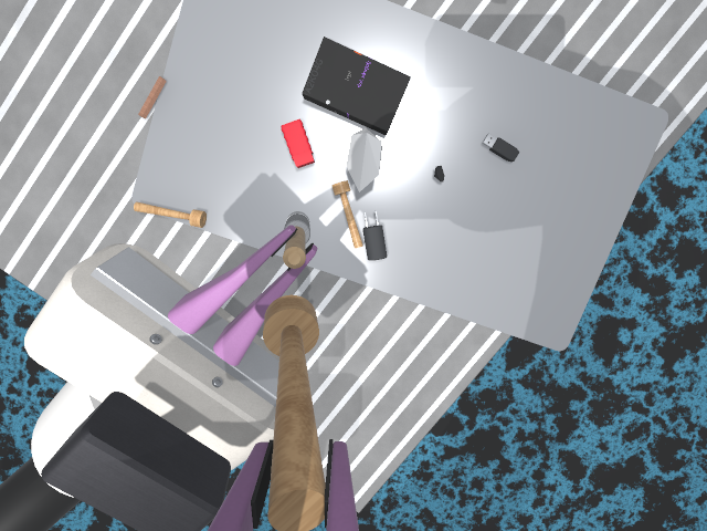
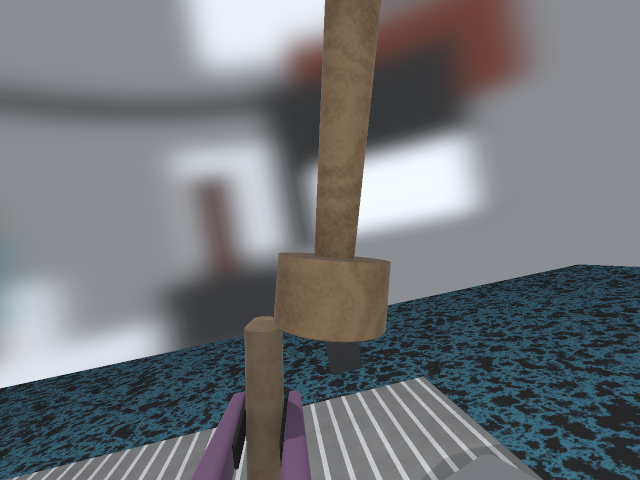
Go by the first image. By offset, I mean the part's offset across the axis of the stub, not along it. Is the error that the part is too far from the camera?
Yes

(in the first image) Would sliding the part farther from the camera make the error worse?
Yes

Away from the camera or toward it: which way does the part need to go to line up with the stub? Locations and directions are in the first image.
toward

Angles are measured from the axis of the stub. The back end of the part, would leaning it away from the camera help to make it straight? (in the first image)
No

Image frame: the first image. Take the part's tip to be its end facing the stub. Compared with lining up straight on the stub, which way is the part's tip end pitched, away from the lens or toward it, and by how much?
Toward the lens, 4°

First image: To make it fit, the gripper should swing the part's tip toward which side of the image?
Right

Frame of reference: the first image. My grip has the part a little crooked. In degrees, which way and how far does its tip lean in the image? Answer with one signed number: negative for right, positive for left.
3°

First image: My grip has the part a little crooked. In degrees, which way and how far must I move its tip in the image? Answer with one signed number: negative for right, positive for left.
-3°
